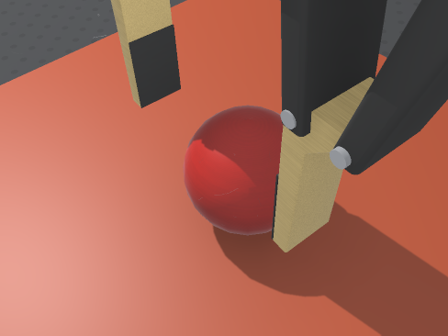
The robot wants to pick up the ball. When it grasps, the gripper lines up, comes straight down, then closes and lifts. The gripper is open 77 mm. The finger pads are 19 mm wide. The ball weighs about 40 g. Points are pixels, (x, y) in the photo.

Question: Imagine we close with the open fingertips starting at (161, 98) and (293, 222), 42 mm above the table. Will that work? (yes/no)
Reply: no
